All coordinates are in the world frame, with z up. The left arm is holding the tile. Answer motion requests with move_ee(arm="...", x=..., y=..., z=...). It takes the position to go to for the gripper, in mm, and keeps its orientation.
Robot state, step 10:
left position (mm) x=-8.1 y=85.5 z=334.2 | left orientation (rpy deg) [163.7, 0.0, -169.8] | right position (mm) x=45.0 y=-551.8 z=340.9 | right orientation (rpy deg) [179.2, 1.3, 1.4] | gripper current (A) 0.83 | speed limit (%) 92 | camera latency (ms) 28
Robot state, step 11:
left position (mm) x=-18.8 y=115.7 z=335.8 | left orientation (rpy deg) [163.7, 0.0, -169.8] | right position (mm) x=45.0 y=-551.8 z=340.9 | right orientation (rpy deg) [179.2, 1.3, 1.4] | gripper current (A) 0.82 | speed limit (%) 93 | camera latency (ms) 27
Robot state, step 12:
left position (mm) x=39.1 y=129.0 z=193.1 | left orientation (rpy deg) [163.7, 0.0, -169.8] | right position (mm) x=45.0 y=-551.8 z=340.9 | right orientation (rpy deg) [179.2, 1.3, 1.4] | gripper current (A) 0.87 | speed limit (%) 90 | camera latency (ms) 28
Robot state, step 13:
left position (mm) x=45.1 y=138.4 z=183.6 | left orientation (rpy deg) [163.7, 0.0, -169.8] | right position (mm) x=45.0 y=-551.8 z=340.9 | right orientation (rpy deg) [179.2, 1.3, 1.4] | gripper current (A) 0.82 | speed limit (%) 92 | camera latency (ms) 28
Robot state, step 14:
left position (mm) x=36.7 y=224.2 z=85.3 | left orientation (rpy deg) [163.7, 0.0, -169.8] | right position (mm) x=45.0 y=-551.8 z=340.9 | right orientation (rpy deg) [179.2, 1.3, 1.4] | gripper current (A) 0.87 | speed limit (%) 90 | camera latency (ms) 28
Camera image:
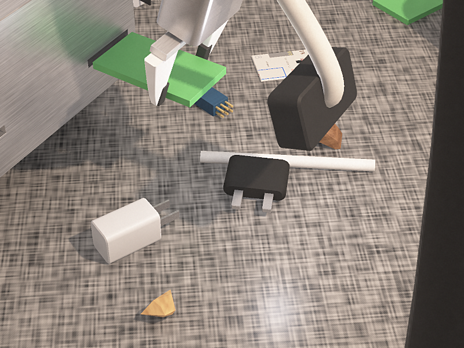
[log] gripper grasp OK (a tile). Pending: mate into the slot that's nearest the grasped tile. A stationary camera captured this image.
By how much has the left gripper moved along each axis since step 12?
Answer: x=-2.4 y=95.2 z=-107.8
